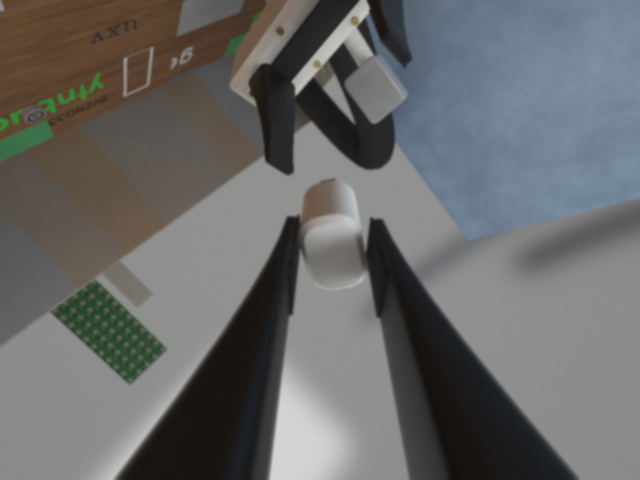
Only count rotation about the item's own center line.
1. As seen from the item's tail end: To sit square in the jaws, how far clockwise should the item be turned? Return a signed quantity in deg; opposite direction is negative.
15
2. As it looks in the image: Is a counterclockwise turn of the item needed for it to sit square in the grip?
No
